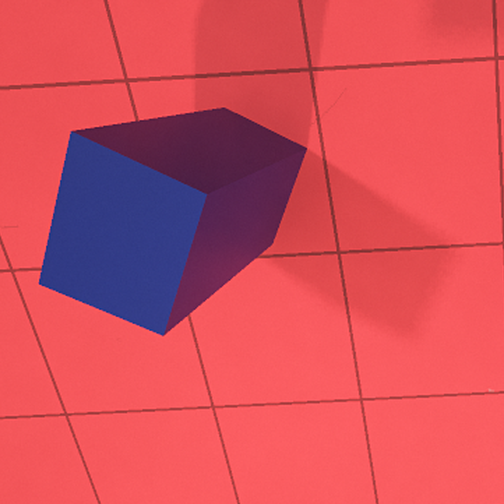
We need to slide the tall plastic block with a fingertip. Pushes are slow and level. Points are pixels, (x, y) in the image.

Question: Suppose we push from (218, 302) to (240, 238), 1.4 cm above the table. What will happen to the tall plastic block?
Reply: It slides, and turns counterclockwise by about 30° (seen from above).

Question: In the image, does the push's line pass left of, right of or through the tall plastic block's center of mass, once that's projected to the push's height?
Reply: Right of it

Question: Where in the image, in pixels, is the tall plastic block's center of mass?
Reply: (199, 202)

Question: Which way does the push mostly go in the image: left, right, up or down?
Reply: up
